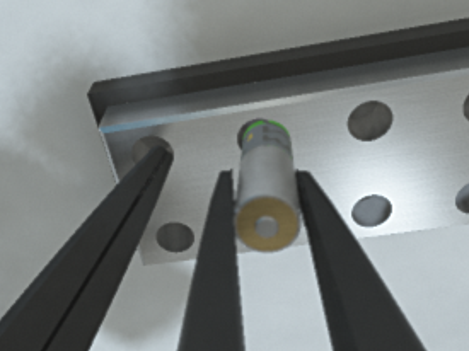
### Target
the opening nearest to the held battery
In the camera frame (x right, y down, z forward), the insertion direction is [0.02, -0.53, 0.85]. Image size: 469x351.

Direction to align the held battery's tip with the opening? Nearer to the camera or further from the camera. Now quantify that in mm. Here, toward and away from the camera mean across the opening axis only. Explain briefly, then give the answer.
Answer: Leading end at [266, 142], opening at [258, 138]
Gap along the axis ≈ 22.3 mm
Pushed straight in, it lands at [261, 111]
Its miss has a component of 26.6 px nearer to the camera
Scale that way ≈ 2.65 px/mm
Offset = 26.6 / 2.65 = 10.0 mm
=> Further, 10.0 mm
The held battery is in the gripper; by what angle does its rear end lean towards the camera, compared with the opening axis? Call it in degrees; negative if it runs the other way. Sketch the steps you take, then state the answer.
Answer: If it were straight, the held battery would be seen about 28° from end-on
It's seen about 20° from end-on
Its rear end leans 28 - 20 = 8° nearer to the camera, so its leading end points further from the camera
=> 8
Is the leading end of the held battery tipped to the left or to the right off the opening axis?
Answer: Right
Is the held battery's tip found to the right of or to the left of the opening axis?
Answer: Right
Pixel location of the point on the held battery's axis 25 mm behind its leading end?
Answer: [266, 176]
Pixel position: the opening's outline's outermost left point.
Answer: [237, 142]
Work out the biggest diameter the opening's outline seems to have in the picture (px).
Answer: 44 px
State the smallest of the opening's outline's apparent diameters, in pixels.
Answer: 39 px
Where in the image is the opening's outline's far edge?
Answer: [261, 157]
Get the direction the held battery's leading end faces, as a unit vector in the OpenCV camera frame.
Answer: [0.11, -0.41, 0.91]
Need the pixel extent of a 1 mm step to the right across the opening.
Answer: 2.9
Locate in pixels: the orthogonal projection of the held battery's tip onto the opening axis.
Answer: [263, 172]
